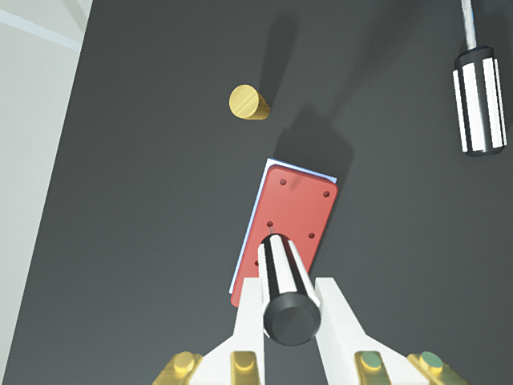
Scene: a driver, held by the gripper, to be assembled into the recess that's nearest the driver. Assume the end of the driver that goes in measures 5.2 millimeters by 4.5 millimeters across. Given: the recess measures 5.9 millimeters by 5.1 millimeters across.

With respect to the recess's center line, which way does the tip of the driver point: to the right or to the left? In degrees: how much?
2.3 degrees left
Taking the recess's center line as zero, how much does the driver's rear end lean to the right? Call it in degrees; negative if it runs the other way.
2.3
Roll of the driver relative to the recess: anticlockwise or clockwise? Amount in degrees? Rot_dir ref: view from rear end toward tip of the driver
Can't tell exactly from this view: somewhere between 14.0 degrees clockwise and 27.0 degrees anticlockwise. I'd look again from closer, or from another side.
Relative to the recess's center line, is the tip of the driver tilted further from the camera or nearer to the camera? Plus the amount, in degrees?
3.4 degrees further
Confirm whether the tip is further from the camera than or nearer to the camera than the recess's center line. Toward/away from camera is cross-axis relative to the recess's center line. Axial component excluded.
Nearer
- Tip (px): (271, 229)
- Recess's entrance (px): (269, 224)
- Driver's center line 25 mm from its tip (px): (274, 240)
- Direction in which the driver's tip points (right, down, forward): [-0.01, -0.17, 0.99]
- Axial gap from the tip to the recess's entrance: 19.9 mm
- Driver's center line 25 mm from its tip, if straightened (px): (272, 243)
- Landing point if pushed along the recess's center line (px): (270, 220)
